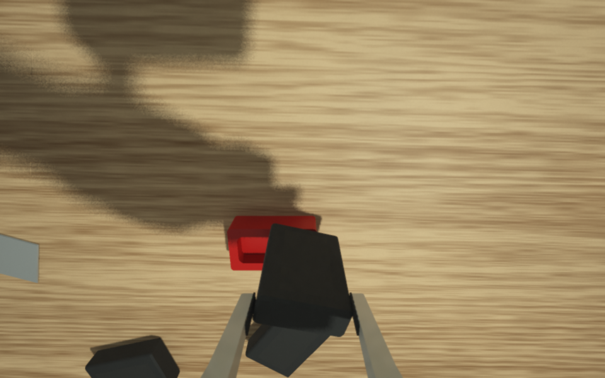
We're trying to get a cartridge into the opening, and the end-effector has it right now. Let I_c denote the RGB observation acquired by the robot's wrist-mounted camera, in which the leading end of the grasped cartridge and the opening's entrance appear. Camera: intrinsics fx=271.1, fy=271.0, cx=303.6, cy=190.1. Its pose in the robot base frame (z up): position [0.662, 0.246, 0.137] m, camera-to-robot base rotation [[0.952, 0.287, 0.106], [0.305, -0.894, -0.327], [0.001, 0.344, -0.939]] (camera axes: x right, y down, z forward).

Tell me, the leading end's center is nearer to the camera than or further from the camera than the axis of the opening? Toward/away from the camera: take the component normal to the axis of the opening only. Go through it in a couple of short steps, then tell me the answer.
Leading end at (302, 239), opening at (272, 250)
Gap along the axis ≈ 1.5 mm
Pushed straight in, it lands at (302, 238)
Its miss has a component of 15.4 px nearer to the camera
Scale that way ≈ 1.69 px/mm
Offset = 15.4 / 1.69 = 9.1 mm
Answer: Nearer

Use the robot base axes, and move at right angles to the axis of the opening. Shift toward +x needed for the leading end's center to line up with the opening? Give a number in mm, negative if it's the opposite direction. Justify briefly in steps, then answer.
Move to the right ≈ -14.7 mm, along [0.98, 0.20, 0.00]
Move further from the camera ≈ 9.1 mm, along [0.20, -0.98, 0.00]
x: -14.7 × 0.98 + 9.1 × 0.2 = -12.6 mm
Answer: -12.6

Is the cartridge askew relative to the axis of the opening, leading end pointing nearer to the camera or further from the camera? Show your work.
If it were straight, the cartridge would be seen about 30° from end-on
It's seen about 36° from end-on
Its tail end leans 36 - 30 = 6° further from the camera, so its leading end points nearer to the camera
Answer: Nearer

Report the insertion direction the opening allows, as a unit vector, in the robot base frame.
[0.00, 0.00, -1.00]

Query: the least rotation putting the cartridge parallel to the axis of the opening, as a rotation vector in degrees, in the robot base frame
[-5, -2, 0]

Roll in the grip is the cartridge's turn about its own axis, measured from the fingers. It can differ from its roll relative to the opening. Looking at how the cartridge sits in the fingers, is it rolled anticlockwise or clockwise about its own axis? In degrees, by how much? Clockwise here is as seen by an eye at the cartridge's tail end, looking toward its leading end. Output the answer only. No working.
14 deg clockwise

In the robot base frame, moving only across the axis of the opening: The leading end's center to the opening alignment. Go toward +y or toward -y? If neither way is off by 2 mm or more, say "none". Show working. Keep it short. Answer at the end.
Move to the right ≈ -14.7 mm, along [0.98, 0.20, 0.00]
Move further from the camera ≈ 9.1 mm, along [0.20, -0.98, 0.00]
y: -14.7 × 0.2 + 9.1 × -0.98 = -11.9 mm
Answer: -y

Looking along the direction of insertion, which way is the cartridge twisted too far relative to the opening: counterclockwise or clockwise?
clockwise

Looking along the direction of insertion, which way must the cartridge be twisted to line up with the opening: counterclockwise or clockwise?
counterclockwise

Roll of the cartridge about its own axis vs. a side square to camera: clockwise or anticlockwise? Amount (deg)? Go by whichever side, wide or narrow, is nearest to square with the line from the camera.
14 deg clockwise

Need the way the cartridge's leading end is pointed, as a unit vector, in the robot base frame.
[-0.03, 0.09, -1.00]

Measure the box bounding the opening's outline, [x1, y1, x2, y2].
[236, 237, 307, 263]

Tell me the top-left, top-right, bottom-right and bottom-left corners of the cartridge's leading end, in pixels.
(273, 223), (336, 236), (329, 254), (269, 242)

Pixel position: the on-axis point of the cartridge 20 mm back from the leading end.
(302, 266)

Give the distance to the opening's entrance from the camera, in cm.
14.5 cm

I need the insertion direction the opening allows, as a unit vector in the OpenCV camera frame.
[0.00, -0.34, 0.94]

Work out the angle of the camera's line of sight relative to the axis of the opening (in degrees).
33

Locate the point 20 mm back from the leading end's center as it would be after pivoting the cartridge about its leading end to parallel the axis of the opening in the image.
(302, 262)
